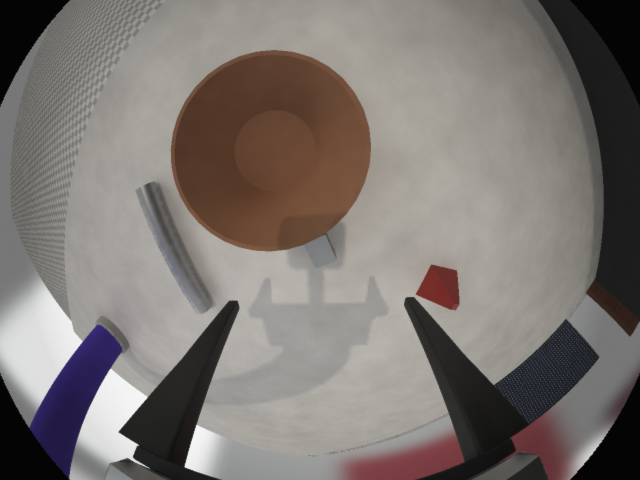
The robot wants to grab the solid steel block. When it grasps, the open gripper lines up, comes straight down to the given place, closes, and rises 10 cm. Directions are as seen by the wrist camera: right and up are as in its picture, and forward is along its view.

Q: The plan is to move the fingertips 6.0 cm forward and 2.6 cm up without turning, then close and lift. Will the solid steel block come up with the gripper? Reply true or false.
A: false
